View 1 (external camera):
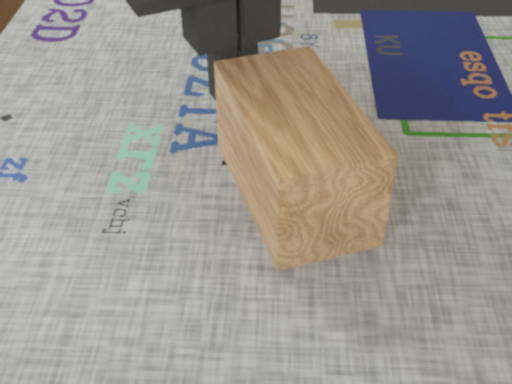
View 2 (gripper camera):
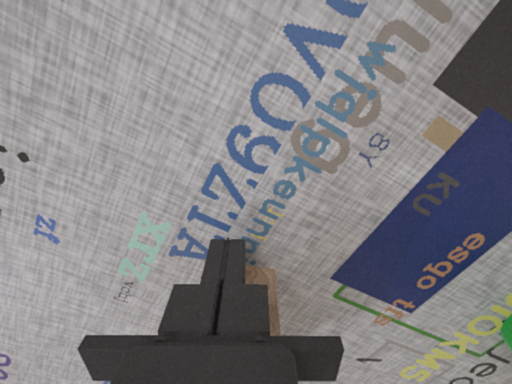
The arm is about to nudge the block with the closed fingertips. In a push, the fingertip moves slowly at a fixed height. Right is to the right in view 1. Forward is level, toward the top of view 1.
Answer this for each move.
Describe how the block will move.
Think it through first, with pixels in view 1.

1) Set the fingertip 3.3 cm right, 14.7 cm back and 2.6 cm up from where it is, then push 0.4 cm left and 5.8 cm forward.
Center of mass: (294, 149)
Path: (324, 278) to (302, 165)
Looking along the push, its line passes 0.1 cm left of the center of mass.
That leaves almost no lever to turn it.
Answer: It slides along with almost no turn.
